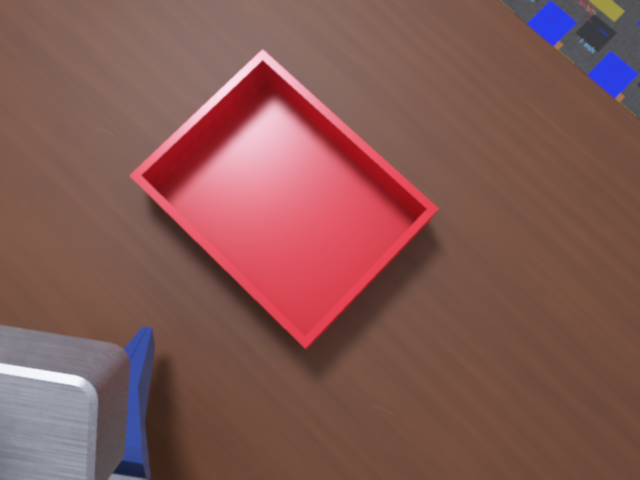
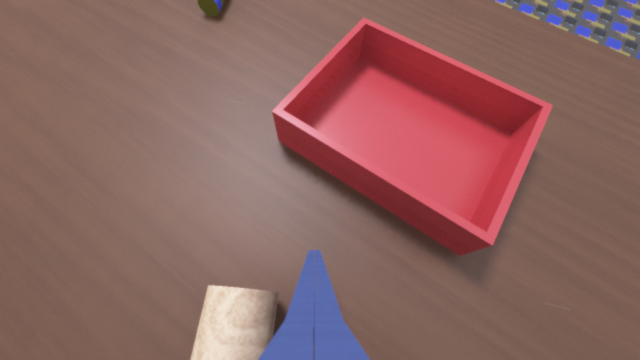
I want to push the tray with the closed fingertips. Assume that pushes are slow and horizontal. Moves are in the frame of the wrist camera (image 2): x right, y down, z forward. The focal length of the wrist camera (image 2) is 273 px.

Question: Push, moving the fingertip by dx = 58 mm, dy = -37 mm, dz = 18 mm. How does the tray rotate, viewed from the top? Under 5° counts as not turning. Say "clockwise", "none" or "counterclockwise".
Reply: counterclockwise

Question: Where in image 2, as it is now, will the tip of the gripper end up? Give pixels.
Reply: (428, 178)

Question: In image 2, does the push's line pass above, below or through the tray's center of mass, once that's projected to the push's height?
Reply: Below it
